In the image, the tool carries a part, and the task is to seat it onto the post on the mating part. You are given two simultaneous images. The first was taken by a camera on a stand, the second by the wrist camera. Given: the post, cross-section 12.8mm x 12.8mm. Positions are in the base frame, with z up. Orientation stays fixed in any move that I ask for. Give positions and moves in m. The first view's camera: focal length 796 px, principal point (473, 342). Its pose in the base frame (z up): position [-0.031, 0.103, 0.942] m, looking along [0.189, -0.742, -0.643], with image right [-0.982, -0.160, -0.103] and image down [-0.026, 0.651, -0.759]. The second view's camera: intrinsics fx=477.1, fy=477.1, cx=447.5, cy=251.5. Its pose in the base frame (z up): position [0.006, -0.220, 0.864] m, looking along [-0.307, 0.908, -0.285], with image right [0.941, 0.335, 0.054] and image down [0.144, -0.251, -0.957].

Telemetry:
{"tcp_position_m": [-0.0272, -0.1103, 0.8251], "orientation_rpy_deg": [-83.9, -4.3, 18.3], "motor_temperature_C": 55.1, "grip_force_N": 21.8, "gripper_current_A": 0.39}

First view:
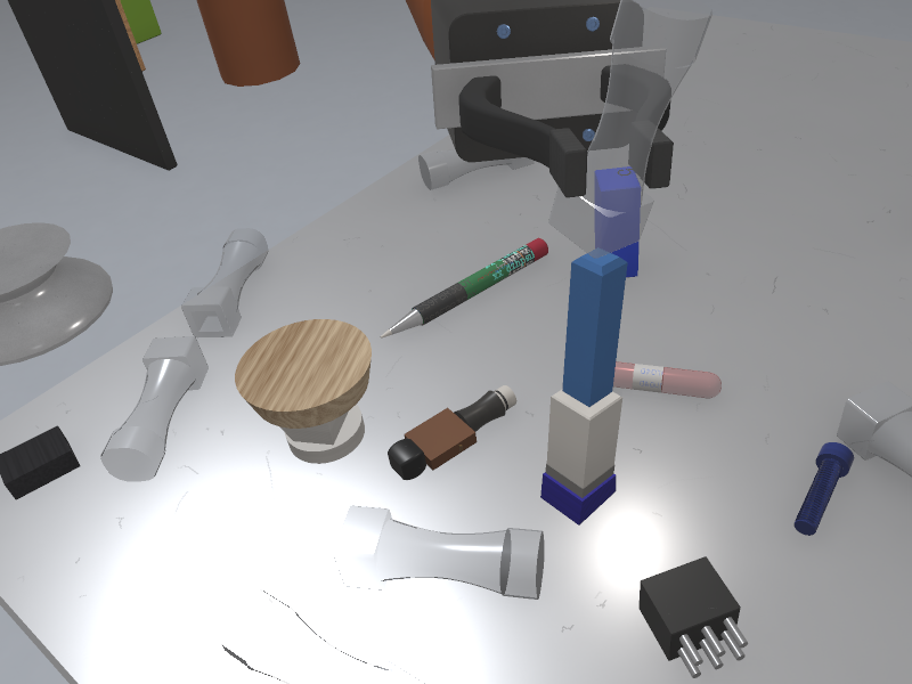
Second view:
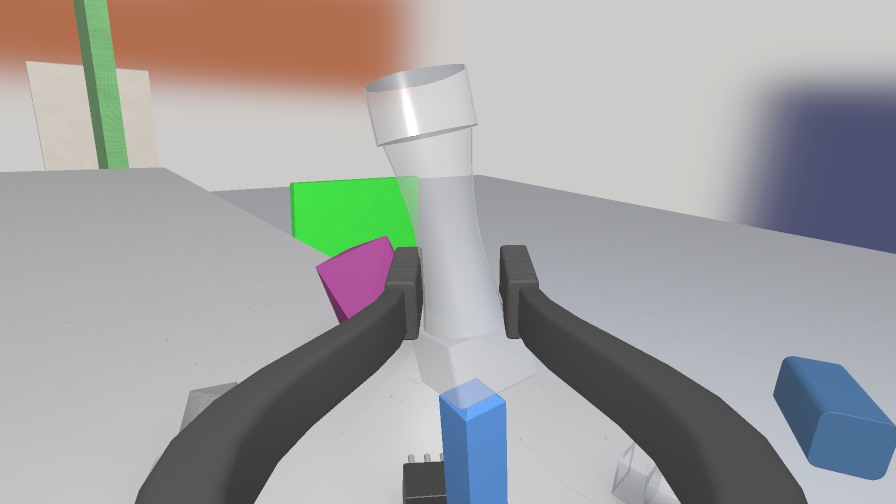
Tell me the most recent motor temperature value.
55.1 C
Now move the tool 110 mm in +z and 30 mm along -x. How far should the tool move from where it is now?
[-0.0300, 0.0000, 0.1100]
